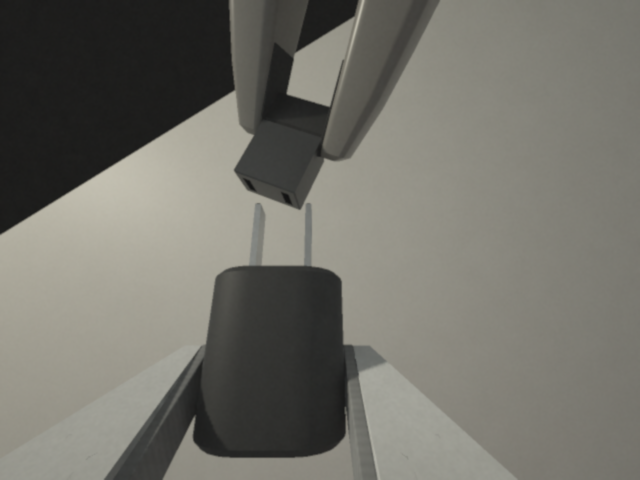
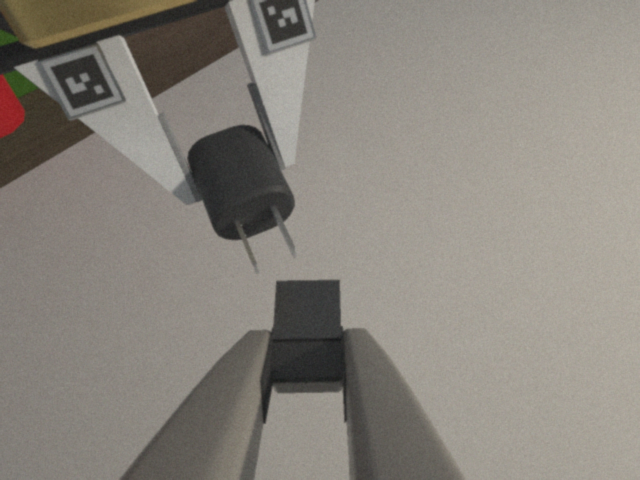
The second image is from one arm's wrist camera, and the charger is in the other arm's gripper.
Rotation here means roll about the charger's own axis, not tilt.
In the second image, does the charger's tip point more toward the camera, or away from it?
toward

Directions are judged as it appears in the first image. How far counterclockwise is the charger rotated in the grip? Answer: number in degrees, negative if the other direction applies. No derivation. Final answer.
0

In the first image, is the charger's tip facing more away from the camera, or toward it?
away

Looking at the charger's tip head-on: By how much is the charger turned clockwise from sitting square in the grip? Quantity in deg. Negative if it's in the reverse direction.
0

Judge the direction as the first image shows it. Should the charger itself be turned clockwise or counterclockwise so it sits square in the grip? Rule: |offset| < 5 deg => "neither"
neither
